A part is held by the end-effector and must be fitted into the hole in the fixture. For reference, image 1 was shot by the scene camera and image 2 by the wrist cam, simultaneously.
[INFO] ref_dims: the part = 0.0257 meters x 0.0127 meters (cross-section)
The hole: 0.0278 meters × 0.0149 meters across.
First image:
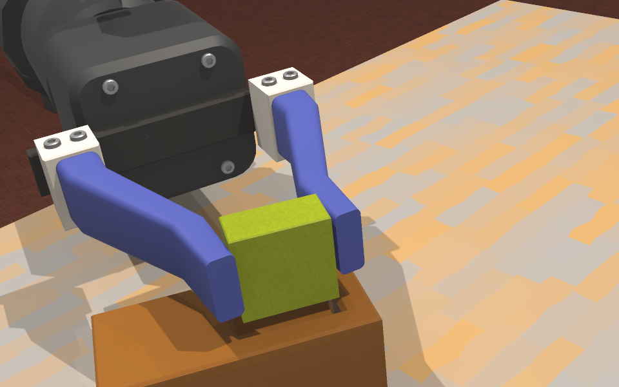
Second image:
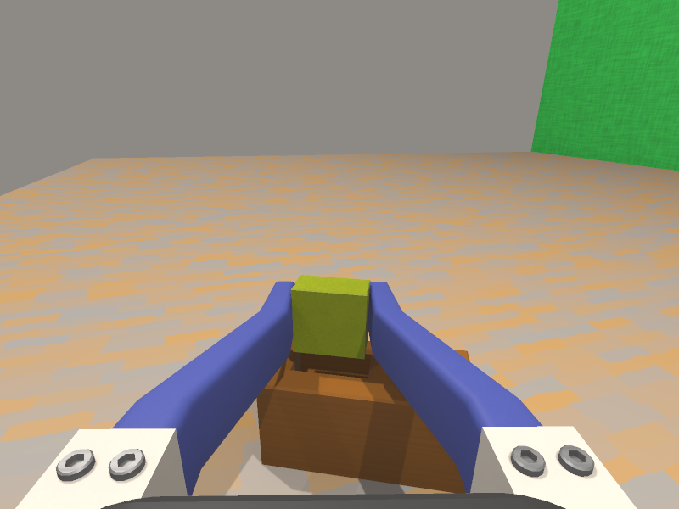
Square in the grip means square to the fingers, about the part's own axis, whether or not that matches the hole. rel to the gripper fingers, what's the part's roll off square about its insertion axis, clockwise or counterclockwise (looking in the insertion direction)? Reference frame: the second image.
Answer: clockwise

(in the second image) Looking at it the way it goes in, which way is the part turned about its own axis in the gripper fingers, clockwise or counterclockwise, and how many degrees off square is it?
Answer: 10° clockwise

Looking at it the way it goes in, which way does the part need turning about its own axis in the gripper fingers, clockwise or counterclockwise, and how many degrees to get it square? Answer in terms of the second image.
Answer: 10° counterclockwise

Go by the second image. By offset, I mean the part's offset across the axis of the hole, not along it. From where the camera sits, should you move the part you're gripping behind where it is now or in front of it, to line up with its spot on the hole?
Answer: In front

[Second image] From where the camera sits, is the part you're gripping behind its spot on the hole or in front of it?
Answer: Behind
